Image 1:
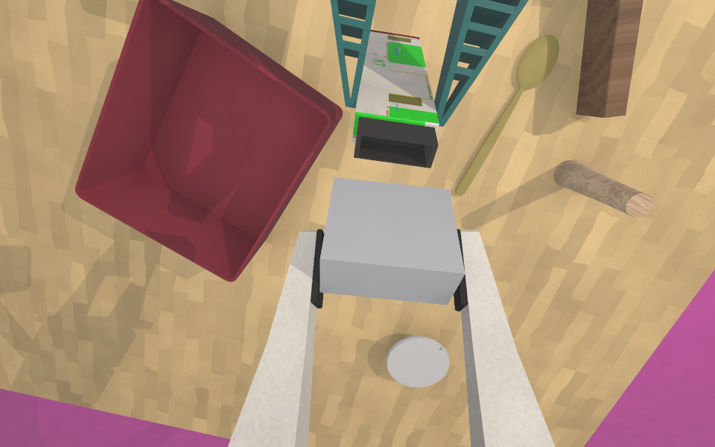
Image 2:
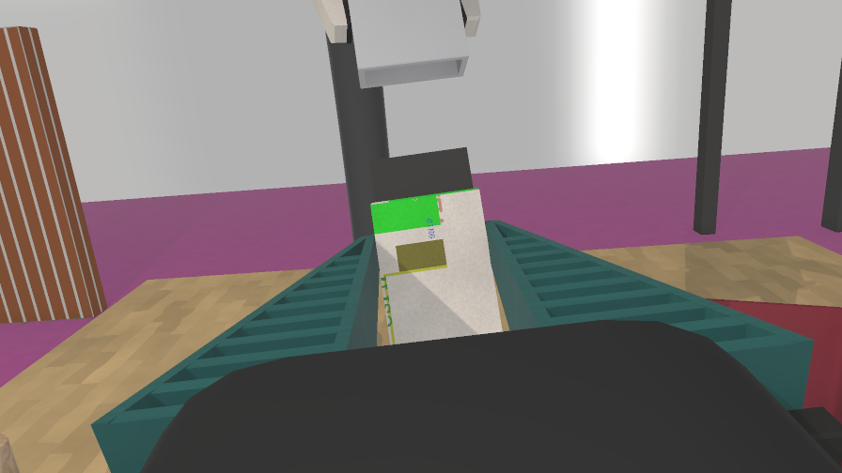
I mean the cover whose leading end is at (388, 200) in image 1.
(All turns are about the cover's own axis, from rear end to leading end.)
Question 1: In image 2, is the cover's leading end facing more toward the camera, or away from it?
Toward
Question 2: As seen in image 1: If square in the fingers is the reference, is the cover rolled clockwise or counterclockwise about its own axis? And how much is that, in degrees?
Clockwise, 9°
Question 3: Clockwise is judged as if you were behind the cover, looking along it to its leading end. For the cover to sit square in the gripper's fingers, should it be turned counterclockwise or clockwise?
Counterclockwise
